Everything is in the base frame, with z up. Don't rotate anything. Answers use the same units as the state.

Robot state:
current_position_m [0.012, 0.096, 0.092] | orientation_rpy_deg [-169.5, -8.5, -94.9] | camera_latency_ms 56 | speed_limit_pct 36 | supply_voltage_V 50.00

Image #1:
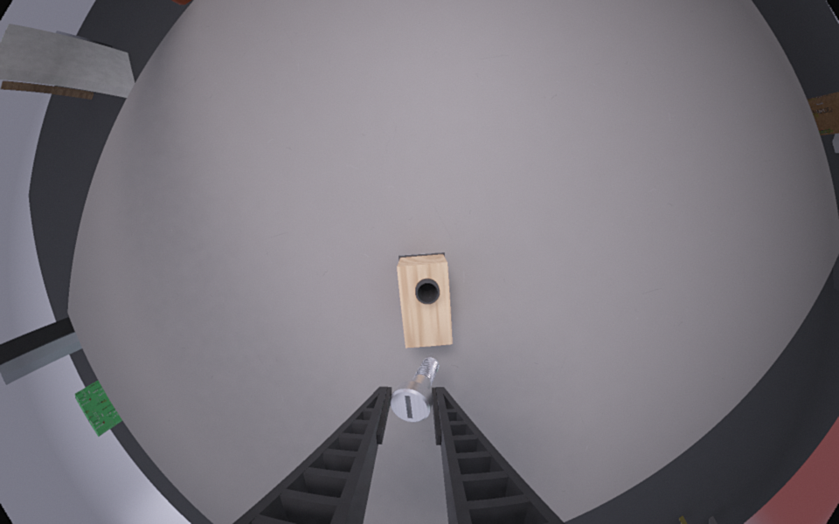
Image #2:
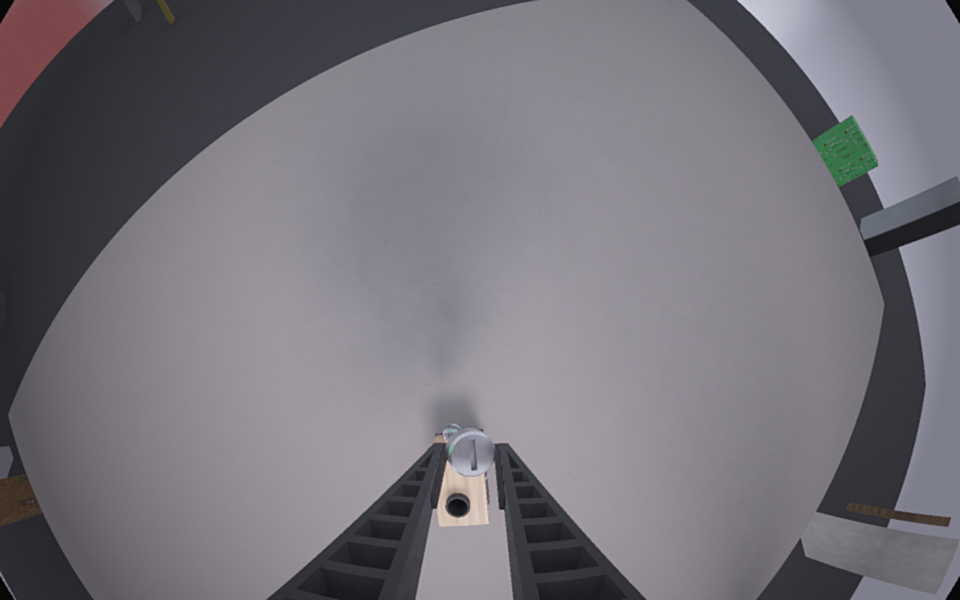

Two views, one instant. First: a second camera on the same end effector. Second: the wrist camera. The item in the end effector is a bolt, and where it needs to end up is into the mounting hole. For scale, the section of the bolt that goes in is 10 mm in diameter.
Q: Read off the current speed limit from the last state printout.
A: 36%
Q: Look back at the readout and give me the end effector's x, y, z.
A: [0.012, 0.096, 0.092]
